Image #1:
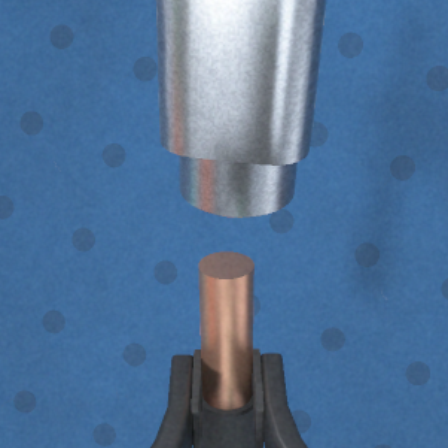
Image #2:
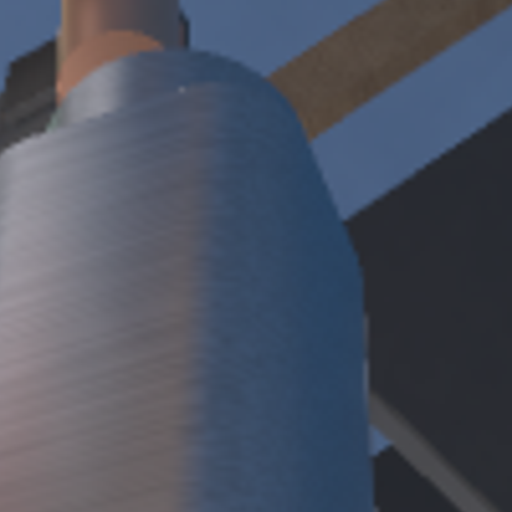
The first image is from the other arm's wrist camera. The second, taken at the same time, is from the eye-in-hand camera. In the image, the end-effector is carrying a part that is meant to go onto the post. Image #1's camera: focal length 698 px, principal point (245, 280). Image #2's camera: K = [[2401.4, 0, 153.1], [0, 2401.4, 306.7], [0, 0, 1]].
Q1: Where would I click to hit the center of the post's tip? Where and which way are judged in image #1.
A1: (226, 264)
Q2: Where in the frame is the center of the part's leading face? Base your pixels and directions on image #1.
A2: (237, 189)
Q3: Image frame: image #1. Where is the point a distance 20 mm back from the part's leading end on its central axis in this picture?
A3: (241, 95)
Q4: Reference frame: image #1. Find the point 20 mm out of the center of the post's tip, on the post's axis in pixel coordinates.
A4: (225, 177)
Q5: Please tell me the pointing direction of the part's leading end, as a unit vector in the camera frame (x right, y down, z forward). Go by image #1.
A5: [-0.05, 0.81, 0.58]
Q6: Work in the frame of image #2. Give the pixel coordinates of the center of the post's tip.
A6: (120, 88)
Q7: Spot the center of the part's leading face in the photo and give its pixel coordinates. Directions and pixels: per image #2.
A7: (176, 163)
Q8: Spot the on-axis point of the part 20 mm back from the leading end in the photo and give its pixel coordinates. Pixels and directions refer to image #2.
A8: (168, 294)
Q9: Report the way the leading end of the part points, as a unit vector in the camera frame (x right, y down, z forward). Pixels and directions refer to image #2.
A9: [0.04, -0.59, 0.81]
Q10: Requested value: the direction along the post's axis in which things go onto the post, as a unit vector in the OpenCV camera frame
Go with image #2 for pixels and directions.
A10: [-0.01, -0.53, 0.85]
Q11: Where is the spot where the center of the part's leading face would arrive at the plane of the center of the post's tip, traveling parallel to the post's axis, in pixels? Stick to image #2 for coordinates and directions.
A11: (173, 85)
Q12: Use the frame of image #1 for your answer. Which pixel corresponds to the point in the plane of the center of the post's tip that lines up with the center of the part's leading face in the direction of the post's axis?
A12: (237, 254)
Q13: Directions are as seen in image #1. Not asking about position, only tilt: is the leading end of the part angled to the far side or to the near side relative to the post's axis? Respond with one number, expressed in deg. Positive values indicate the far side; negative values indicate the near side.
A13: 5
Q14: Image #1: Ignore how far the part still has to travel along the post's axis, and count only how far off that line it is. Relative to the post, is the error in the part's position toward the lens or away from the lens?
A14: Away from the lens
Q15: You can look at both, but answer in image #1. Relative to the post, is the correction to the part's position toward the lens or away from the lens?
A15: Toward the lens
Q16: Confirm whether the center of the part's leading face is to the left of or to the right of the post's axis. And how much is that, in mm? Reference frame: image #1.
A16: 2 mm right
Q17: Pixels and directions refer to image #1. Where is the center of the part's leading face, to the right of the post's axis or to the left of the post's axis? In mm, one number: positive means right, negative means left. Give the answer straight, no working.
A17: 2
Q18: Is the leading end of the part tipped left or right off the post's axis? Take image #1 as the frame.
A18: Left
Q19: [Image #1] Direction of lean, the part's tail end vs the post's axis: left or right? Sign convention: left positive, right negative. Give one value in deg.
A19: -2
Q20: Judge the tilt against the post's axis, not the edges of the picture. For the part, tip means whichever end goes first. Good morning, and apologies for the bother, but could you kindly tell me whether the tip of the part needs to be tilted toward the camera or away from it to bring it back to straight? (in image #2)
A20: Away
